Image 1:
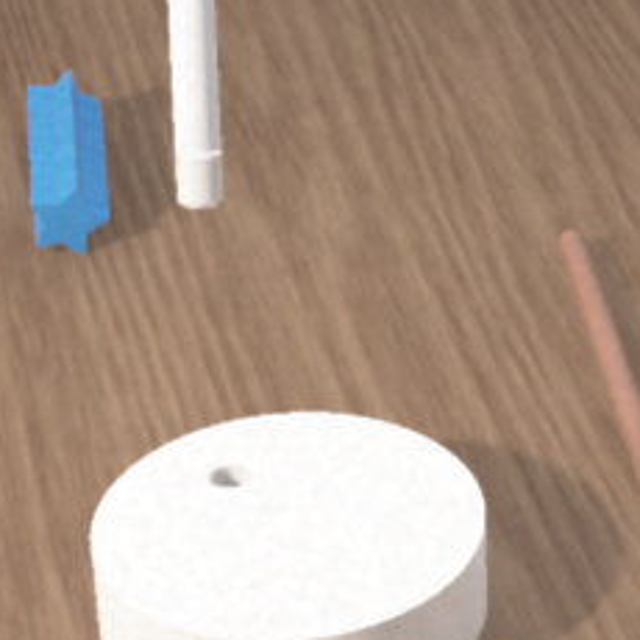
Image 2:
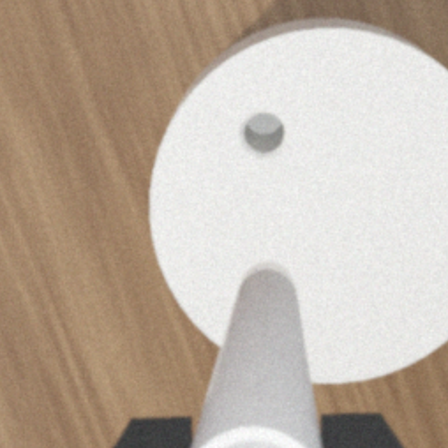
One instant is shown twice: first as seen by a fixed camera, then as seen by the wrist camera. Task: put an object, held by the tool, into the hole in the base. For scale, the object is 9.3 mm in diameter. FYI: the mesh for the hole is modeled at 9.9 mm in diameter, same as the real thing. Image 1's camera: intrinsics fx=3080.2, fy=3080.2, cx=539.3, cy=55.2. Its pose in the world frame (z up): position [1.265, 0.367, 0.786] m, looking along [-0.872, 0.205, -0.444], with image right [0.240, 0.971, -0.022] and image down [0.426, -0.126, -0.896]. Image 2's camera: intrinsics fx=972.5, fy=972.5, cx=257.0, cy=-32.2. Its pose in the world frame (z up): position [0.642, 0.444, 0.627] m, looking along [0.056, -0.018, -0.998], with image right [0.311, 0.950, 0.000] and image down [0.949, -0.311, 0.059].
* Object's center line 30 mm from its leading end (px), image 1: (194, 63)
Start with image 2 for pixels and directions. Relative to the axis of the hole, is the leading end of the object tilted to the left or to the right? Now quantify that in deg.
Right, 1°
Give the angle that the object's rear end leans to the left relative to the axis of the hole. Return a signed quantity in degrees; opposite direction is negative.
1
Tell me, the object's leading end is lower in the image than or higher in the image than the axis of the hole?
Lower
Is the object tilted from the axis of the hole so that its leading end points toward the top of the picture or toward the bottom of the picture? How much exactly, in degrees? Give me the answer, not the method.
Down, 14°
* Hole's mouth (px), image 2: (264, 133)
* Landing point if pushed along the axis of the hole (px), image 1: (224, 495)
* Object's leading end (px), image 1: (201, 204)
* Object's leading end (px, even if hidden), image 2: (267, 290)
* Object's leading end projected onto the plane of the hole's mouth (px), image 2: (264, 169)
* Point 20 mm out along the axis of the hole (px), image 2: (265, 155)
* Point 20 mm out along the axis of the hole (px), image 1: (225, 396)
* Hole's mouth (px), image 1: (231, 472)
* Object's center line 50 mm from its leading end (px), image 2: (263, 351)
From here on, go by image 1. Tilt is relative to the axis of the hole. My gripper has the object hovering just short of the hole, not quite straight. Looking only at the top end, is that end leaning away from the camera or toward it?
Away from the camera.
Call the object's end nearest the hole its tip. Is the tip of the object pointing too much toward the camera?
Yes
